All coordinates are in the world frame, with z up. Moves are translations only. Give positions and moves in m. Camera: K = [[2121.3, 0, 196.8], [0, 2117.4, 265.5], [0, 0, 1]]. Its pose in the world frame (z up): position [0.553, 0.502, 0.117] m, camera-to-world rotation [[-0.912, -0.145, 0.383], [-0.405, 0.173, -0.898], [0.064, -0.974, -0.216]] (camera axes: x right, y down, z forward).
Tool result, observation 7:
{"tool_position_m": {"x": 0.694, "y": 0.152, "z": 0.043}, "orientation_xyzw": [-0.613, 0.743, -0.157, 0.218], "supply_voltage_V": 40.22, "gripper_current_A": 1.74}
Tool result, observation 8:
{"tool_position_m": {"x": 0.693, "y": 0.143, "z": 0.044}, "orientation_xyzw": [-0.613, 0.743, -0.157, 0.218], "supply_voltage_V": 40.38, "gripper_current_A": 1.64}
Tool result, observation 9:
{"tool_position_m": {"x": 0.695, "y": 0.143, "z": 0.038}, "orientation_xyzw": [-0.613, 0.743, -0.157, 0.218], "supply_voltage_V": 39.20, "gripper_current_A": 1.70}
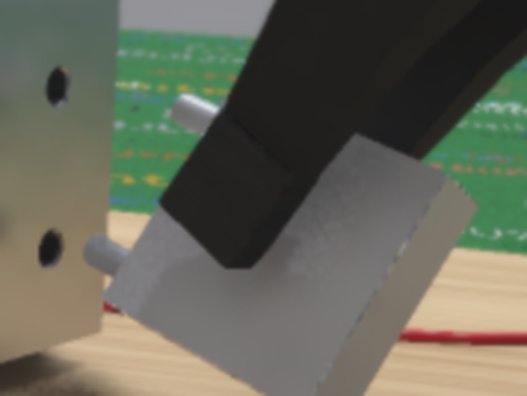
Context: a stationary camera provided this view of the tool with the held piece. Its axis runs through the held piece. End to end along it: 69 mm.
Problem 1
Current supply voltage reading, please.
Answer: 39.20 V
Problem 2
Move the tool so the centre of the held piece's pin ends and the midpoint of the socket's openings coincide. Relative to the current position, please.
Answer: {"x": 0.017, "y": 0.003, "z": 0.000}
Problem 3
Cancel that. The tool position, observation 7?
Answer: {"x": 0.694, "y": 0.152, "z": 0.043}
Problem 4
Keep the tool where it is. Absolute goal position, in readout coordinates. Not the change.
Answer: {"x": 0.695, "y": 0.143, "z": 0.038}
